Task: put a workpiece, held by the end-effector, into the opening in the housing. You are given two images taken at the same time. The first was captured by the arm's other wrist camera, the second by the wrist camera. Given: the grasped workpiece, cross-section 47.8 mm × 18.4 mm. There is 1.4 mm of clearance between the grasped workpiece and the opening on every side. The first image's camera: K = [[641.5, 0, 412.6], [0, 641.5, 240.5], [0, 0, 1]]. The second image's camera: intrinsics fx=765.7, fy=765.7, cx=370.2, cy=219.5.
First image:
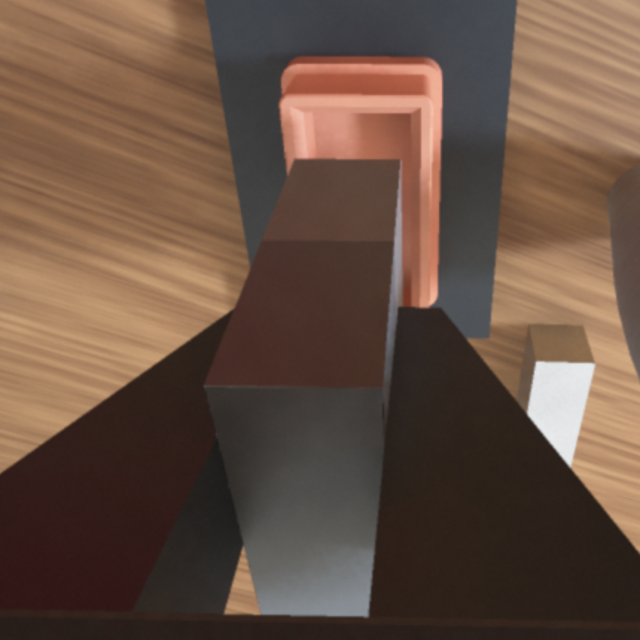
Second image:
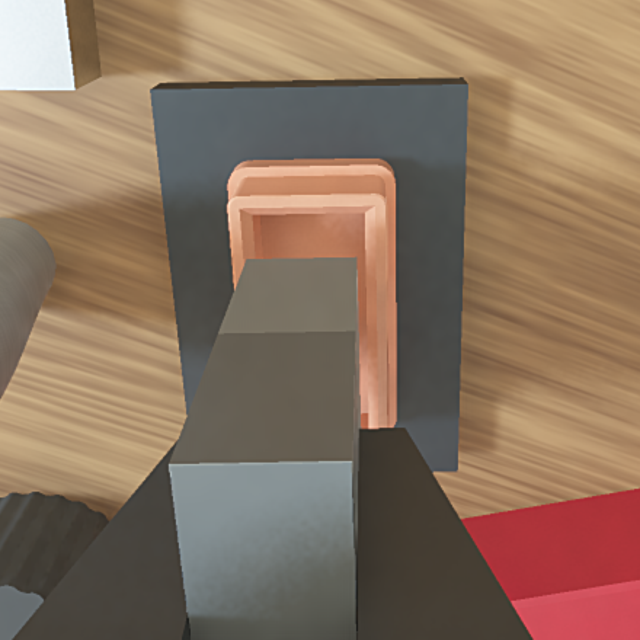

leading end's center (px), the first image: (354, 271)
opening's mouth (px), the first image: (361, 228)
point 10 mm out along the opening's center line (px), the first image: (357, 254)
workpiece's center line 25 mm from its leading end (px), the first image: (339, 362)
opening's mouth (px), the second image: (313, 338)
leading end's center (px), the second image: (308, 383)
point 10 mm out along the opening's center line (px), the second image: (310, 364)
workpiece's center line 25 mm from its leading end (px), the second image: (296, 475)
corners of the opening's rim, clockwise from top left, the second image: (250, 218), (364, 216), (369, 446), (267, 448)
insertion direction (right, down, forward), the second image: [-0.01, -0.34, 0.94]
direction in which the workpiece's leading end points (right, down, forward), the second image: [-0.01, -0.34, 0.94]
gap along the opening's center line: 16.0 mm
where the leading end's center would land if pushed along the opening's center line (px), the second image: (313, 339)
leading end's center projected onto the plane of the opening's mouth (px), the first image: (361, 228)

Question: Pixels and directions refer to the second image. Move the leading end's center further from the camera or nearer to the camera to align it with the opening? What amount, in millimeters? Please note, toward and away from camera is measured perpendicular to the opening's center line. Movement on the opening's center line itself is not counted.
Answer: 0.1 mm nearer

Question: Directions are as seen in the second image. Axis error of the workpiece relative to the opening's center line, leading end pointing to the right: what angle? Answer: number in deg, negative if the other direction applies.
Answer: 0

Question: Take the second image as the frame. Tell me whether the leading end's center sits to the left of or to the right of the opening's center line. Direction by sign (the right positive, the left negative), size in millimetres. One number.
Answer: 0.0

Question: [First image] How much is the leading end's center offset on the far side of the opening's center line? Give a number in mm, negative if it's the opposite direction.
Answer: -0.1
